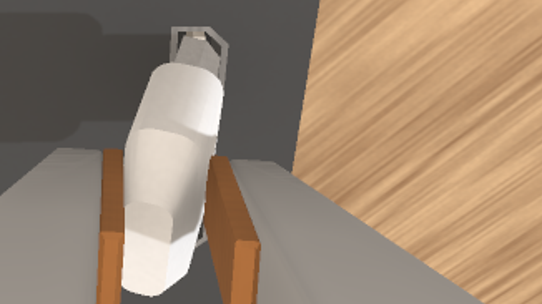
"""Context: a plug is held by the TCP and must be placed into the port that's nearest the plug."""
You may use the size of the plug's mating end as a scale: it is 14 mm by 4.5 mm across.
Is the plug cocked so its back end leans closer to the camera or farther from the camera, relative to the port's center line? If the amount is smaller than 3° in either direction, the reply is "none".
closer
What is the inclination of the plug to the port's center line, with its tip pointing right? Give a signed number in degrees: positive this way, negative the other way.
15
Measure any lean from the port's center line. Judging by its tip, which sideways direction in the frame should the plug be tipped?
Left
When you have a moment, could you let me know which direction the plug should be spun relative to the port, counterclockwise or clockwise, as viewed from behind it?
Counterclockwise
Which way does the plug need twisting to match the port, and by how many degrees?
Counterclockwise, 2°
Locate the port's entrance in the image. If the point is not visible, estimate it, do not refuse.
(196, 76)
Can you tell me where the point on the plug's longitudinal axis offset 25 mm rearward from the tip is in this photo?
(148, 238)
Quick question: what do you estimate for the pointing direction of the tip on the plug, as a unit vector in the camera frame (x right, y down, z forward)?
[0.24, -0.50, 0.83]
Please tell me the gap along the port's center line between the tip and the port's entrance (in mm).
1.4 mm
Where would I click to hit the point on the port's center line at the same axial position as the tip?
(197, 85)
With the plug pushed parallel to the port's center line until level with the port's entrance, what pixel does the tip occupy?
(196, 77)
